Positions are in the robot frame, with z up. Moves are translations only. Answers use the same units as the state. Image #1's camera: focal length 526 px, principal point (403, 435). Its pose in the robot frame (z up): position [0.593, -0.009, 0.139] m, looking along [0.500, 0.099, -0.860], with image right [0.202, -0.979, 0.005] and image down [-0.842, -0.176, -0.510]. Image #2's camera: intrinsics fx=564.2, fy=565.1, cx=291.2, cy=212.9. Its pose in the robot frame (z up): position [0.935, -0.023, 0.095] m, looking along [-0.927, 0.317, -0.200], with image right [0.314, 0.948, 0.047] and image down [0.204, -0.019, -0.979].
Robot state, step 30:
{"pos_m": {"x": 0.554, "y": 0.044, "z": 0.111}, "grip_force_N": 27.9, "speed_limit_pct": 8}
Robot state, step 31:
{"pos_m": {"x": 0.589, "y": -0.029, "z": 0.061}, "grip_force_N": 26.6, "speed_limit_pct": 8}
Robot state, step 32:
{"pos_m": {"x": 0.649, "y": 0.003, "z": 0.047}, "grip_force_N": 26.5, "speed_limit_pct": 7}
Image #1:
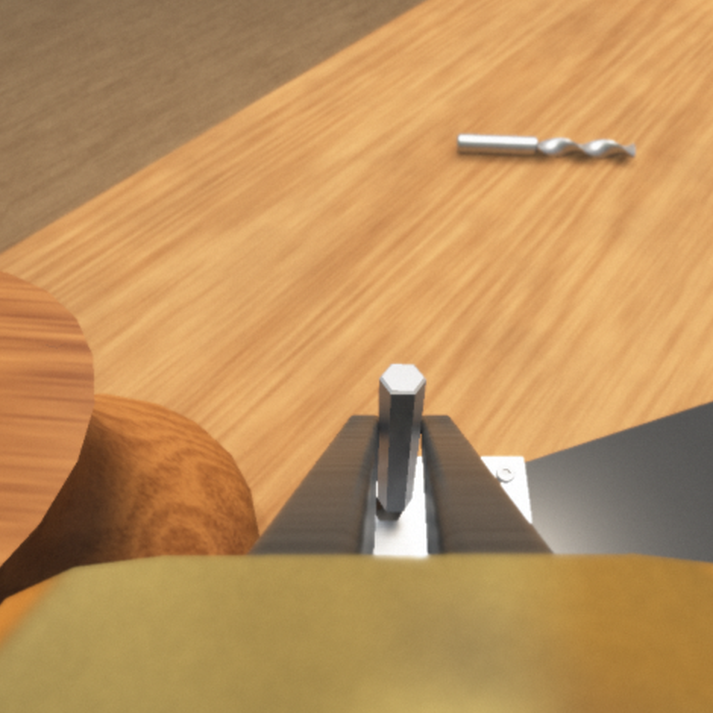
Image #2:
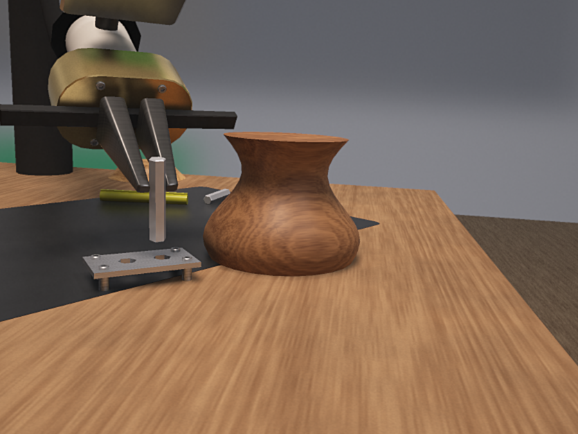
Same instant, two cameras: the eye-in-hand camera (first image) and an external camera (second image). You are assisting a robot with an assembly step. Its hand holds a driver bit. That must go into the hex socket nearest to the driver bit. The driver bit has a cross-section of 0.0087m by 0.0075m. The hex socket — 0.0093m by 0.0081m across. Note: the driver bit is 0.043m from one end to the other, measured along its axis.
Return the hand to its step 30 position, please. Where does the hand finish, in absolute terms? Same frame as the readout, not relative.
{"x": 0.554, "y": 0.044, "z": 0.111}
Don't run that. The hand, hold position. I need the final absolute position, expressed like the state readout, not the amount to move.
{"x": 0.649, "y": 0.003, "z": 0.047}
